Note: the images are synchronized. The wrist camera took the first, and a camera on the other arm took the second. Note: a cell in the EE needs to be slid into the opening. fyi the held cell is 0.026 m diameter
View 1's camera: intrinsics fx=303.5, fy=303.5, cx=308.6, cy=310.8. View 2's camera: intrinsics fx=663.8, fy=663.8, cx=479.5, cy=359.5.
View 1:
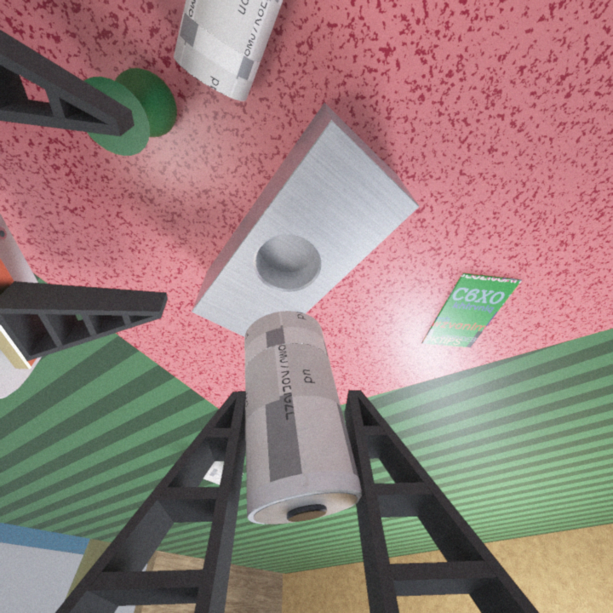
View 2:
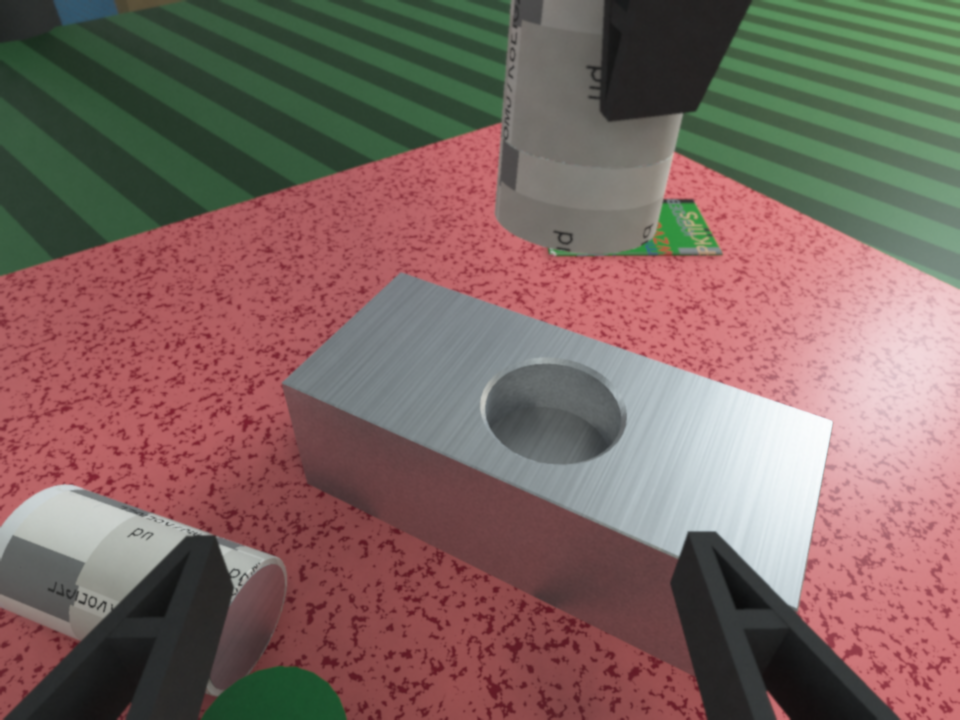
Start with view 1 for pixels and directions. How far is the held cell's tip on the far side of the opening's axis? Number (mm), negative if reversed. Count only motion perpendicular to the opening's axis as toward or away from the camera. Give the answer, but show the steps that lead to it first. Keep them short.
View 1: tip at (283, 337), opening at (287, 265)
View 2: tip at (574, 219), opening at (553, 407)
Let g be the gap along the axis, d the offset away from view 1's camera, and s the offset to the right in view 1
s ≈ -0.1 mm
In view 1 it looks 23.9 mm out along the axis: 0.55 g + 0.83 d = 23.9
In view 2 it looks -1.0 mm across the axis (right is positive): 0.96 d - 0.28 s = -1.0
Solving: g = 45.1 mm, d = -1.1 mm
Answer: -1.1
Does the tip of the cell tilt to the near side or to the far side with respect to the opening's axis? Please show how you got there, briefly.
If it were straight, the cell would be seen about 47° from end-on
It's seen about 51° from end-on
Its back end leans 51 - 47 = 4° to the far side, so its tip points to the near side
Answer: Near side
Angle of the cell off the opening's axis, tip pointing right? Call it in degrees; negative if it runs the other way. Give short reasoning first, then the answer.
Tip at (283, 337)
50 mm back along its center line: (306, 509)
If it were straight, that would be at (275, 509)
The difference has a component of 31.1 px right
At about 4.58 px/mm, that's 31.1 / 4.58 = 6.8 mm
Its back end leans asin(6.8 / 50) = 8° that way, so its tip points left
Answer: -8
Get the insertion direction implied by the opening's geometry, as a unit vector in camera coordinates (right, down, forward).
[-0.03, -0.67, 0.74]
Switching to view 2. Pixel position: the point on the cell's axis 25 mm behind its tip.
(599, 52)
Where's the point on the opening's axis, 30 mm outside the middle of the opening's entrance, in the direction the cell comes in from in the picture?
(569, 291)
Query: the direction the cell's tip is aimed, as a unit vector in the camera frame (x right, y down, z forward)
[-0.06, 0.82, 0.57]
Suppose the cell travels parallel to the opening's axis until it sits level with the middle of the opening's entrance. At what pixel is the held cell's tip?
(548, 407)
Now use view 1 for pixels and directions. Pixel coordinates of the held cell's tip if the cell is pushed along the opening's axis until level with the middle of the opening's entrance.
(287, 263)
